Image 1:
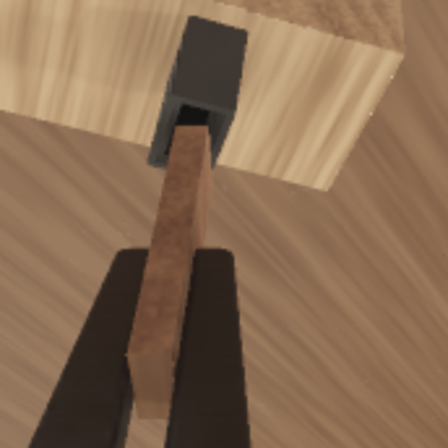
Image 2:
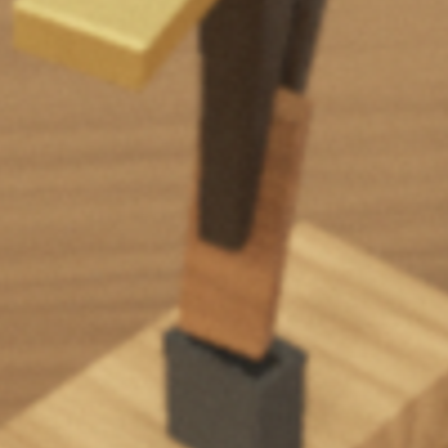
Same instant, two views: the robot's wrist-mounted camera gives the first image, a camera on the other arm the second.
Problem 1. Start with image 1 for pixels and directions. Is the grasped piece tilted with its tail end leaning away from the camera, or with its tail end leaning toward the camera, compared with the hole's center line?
toward

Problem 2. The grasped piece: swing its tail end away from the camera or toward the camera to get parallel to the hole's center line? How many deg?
away, 8 degrees

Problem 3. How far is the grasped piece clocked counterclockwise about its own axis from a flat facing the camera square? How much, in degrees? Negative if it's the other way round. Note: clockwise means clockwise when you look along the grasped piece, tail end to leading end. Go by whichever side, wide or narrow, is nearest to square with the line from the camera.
11

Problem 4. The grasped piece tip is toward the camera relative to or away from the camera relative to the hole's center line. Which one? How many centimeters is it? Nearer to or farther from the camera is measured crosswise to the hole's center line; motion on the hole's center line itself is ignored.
away, 0.1 cm

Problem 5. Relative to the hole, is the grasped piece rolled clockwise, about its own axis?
no
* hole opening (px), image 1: (189, 139)
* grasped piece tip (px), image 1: (194, 155)
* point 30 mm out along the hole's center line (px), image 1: (160, 277)
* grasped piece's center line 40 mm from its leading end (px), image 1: (162, 340)
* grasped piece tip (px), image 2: (225, 331)
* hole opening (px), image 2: (234, 342)
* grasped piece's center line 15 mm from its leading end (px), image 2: (234, 264)
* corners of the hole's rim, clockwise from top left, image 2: (184, 333), (213, 312), (285, 352), (256, 374)
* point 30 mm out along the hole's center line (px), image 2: (234, 193)
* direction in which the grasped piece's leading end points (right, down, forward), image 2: [-0.10, 0.59, 0.80]
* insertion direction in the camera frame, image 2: [0.00, 0.66, 0.75]
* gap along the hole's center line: 0.3 cm
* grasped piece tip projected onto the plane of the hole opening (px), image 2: (225, 346)
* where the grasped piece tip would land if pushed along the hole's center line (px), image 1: (197, 142)
